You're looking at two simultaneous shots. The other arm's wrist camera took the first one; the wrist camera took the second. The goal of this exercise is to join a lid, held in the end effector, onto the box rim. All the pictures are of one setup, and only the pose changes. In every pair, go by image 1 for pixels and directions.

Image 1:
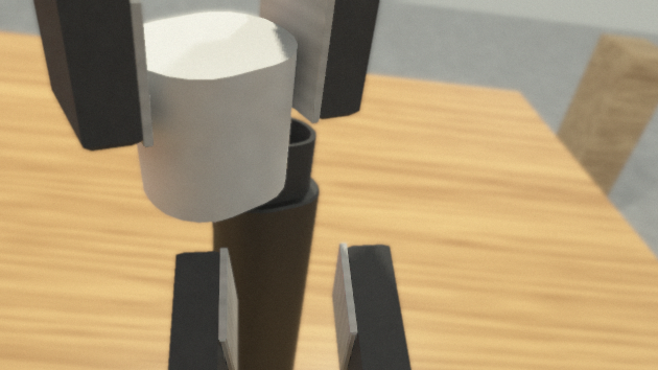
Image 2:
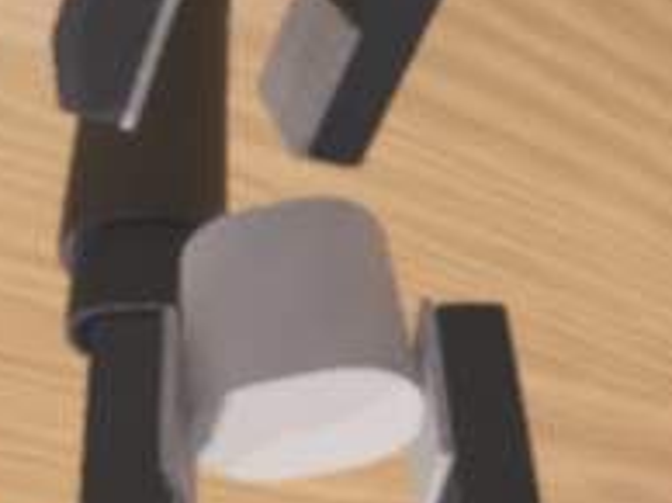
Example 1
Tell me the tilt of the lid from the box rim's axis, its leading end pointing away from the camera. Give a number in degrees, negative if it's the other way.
7
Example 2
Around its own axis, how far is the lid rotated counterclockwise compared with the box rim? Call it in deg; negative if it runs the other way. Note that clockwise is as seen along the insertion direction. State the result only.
10
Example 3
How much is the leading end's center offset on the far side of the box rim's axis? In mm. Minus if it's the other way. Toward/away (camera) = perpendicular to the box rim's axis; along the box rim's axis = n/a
-30.2
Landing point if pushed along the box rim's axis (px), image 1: [216, 193]

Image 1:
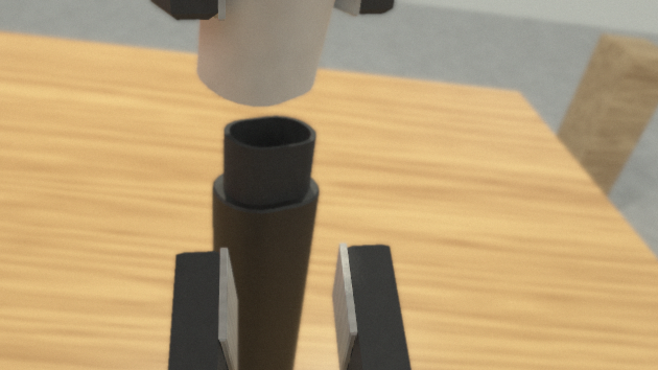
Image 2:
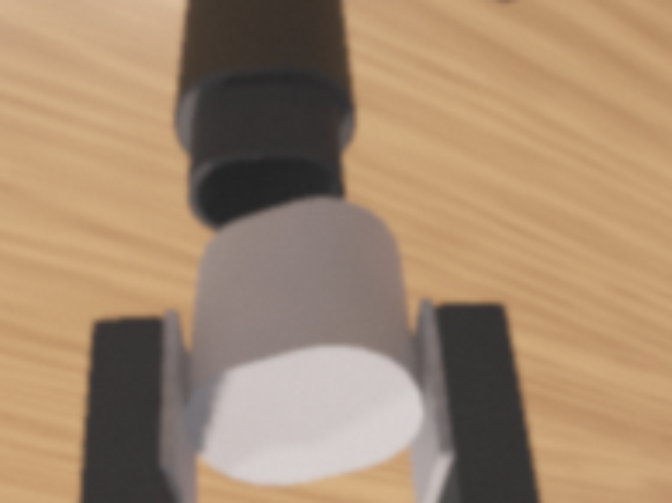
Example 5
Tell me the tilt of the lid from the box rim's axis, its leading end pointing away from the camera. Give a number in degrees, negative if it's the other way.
9
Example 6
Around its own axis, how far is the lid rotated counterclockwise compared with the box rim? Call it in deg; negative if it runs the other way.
19
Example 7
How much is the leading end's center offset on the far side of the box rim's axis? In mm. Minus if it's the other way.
-1.8
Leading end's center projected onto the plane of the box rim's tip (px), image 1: [254, 133]

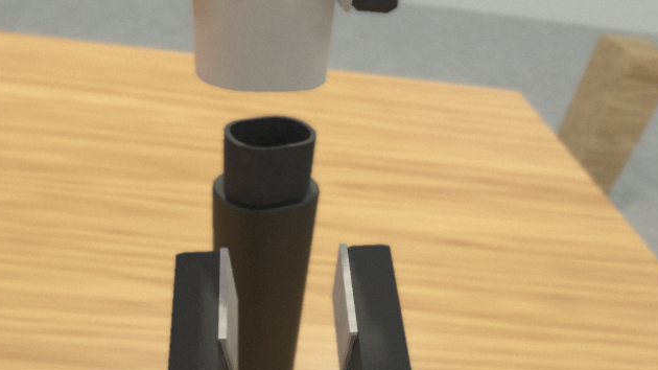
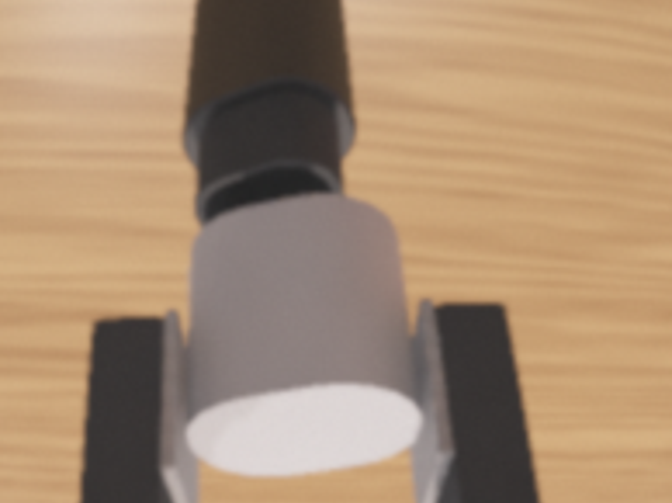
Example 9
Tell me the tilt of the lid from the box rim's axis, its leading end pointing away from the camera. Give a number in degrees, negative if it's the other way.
-3
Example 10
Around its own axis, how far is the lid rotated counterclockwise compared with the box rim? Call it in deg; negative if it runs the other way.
-11
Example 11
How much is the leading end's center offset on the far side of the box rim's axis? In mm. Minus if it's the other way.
-9.3
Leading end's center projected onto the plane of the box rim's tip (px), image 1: [257, 147]

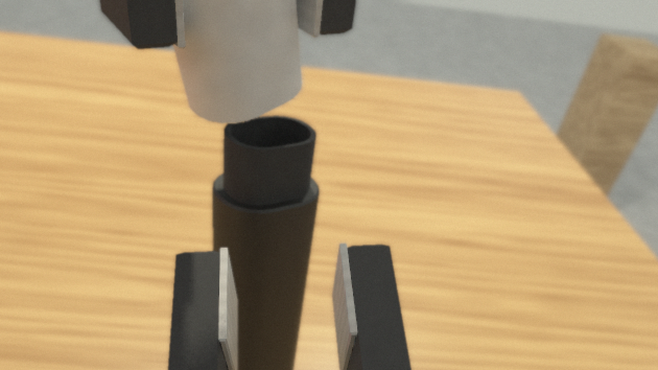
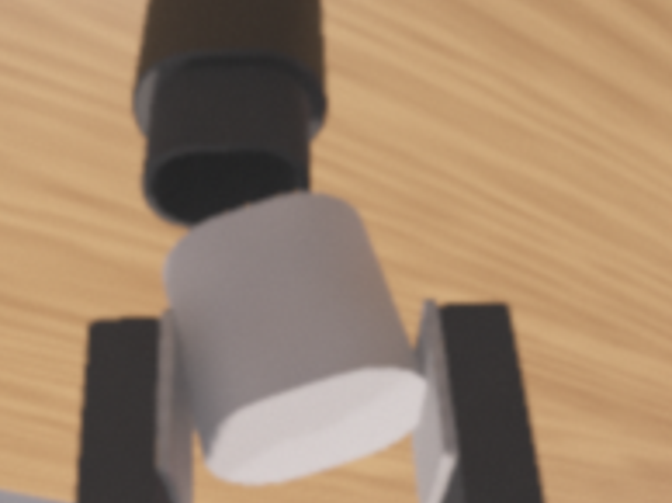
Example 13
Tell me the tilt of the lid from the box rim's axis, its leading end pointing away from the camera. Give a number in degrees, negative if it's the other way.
8
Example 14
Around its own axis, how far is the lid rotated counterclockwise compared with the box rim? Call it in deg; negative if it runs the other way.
10
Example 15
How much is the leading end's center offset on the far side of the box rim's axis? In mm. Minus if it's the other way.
1.3
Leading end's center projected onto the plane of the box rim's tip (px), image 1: [244, 126]

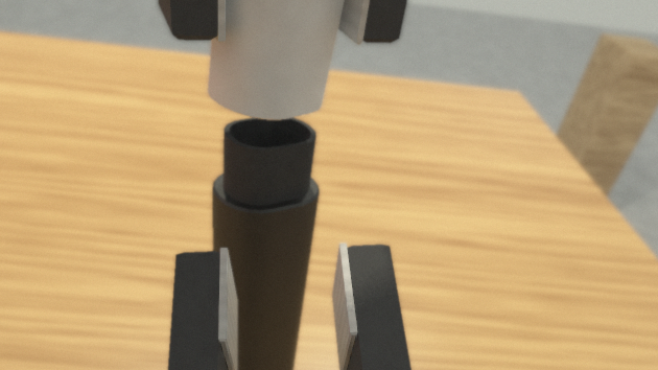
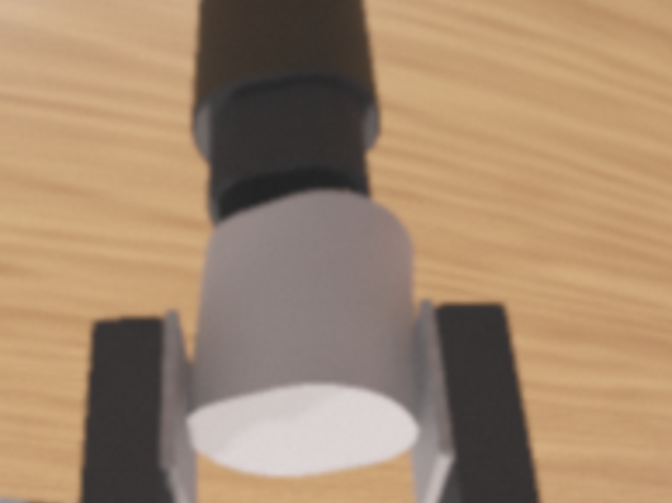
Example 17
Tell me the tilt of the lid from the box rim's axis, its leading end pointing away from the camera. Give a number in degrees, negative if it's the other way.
-2
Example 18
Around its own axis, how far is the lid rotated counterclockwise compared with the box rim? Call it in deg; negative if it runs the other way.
17
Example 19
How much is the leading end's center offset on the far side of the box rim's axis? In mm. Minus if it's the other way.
-2.2
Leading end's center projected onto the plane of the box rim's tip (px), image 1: [263, 134]

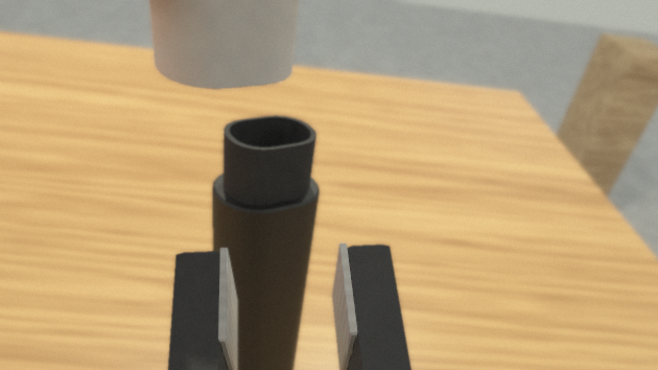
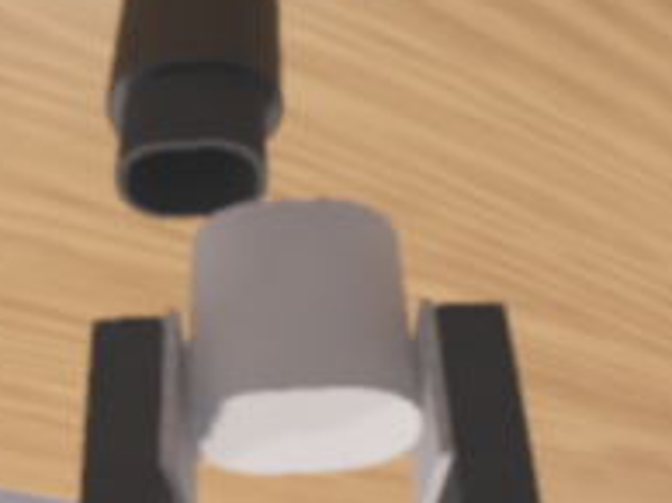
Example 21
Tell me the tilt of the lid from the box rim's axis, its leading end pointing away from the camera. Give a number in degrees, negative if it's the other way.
0
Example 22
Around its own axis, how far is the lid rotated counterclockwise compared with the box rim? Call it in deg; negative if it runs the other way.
0
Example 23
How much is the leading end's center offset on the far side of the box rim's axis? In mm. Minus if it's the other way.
-11.7
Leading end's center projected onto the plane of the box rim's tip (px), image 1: [224, 150]
